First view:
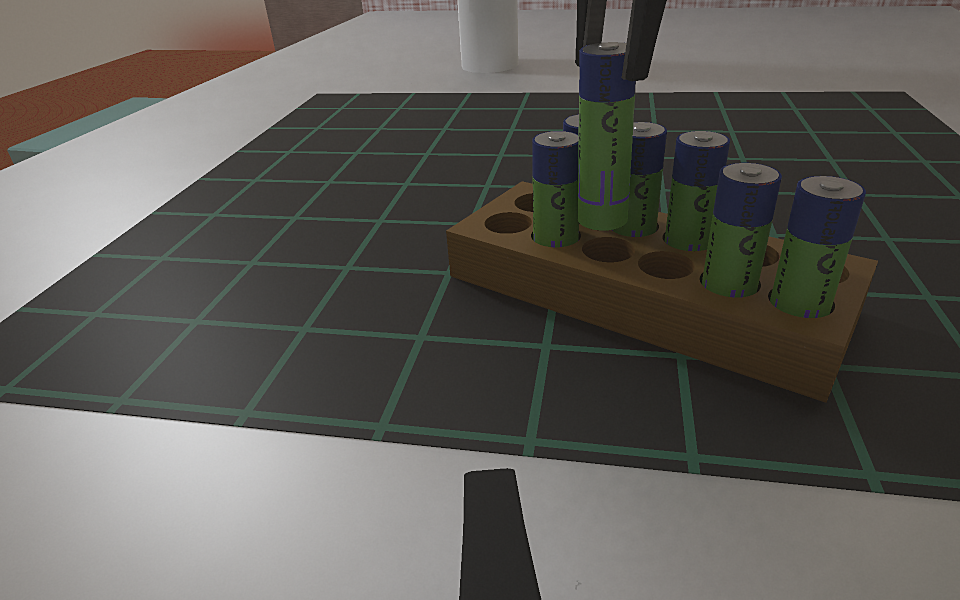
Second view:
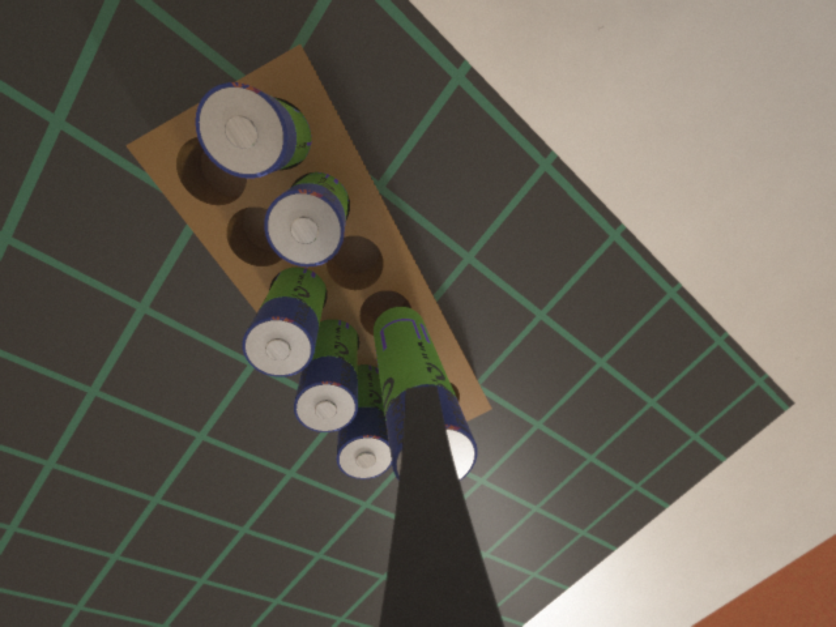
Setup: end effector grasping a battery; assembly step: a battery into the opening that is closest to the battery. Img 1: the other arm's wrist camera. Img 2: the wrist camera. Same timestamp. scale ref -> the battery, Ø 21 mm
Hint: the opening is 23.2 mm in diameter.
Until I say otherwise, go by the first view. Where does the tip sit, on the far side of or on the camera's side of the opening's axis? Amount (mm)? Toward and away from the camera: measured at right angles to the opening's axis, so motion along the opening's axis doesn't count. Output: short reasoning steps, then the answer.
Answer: The first view: tip at [602, 219], opening at [608, 249]
The second view: tip at [399, 330], opening at [386, 315]
Let g be the gap along the axis, d the offset away from the first view's camera, and s the offset to the right in the first view
s ≈ -3.2 mm
In the first view it looks 12.5 mm out along the axis: 0.88 g + 0.48 d = 12.5
In the second view it looks 4.1 mm across the axis (right is positive): -0.72 d - 0.7 s = 4.1
Solving: g = 15.6 mm, d = -2.6 mm
So: camera's side, 2.6 mm
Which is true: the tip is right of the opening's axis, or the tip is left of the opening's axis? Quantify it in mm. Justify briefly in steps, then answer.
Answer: Tip at [602, 219], opening at [608, 249]
Gap along the axis ≈ 15.7 mm
Pushed straight in, it lands at [600, 251]
Its miss has a component of 7.4 px left
Scale that way ≈ 2.3 px/mm
Offset = 7.4 / 2.3 = 3.2 mm
So: left, 3.2 mm
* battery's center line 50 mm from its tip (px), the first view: [606, 102]
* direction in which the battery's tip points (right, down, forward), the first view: [0.08, 0.83, 0.56]
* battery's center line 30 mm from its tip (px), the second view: [410, 370]
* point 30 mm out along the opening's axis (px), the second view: [392, 348]
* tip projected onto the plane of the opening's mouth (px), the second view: [395, 314]
